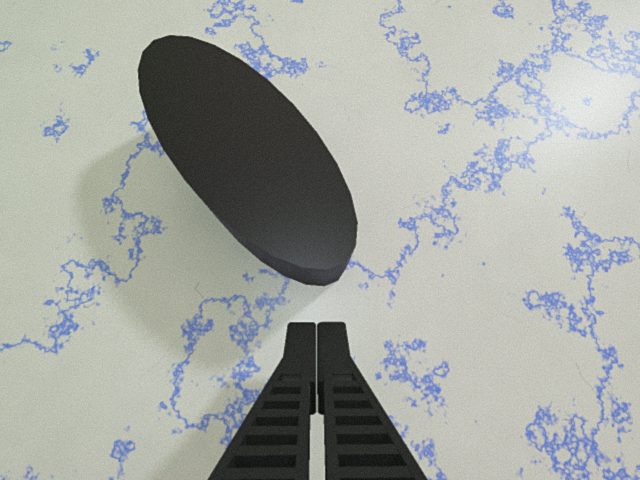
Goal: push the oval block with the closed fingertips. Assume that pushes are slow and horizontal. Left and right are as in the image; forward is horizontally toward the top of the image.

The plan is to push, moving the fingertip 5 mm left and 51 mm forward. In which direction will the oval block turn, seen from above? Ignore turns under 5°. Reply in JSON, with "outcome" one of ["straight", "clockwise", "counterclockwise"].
{"outcome": "counterclockwise"}

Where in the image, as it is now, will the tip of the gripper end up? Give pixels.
[303, 206]

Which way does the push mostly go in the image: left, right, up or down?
up
